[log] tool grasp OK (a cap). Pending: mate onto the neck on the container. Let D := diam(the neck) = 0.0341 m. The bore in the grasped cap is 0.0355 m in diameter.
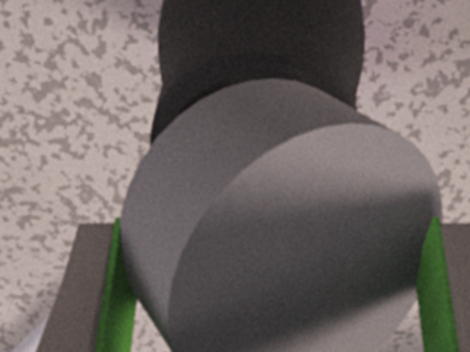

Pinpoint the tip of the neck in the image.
[256, 157]

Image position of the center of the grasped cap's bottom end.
[253, 219]

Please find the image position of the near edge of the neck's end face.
[261, 60]

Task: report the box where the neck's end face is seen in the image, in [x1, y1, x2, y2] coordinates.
[153, 60, 358, 233]

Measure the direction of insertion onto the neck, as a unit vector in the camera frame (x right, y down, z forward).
[0.01, -0.74, 0.67]

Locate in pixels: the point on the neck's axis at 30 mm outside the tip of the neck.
[248, 294]

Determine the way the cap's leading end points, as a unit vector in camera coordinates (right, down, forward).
[-0.49, -0.53, 0.69]

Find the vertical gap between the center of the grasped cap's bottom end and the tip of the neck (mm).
16.8 mm

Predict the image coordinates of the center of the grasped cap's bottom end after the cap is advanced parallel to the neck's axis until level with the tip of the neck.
[256, 150]

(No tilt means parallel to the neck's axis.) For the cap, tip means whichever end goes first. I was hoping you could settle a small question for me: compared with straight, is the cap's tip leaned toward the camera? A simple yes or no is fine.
No

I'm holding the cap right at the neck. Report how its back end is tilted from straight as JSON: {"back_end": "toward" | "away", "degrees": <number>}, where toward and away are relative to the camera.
{"back_end": "toward", "degrees": 13}

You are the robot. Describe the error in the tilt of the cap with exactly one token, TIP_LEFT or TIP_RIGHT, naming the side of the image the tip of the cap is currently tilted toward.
TIP_LEFT

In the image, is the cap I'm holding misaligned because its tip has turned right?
No

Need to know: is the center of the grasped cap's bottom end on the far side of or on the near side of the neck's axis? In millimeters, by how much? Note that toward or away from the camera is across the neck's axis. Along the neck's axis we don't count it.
Near side, 1.3 mm

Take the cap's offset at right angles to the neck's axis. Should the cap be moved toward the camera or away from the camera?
away from the camera
